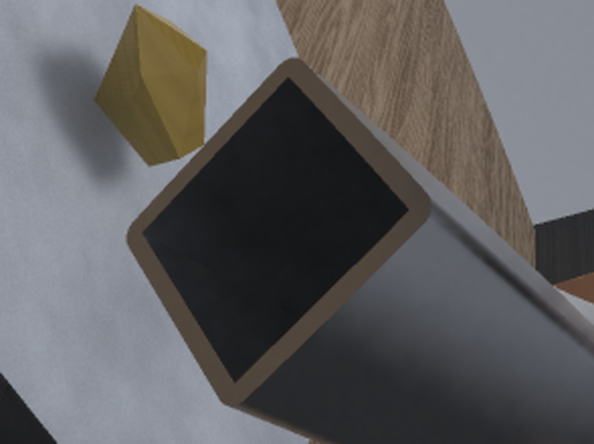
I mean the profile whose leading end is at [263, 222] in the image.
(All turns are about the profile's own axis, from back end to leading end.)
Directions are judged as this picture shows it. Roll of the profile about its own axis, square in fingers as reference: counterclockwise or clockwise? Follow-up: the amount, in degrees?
29 degrees counterclockwise
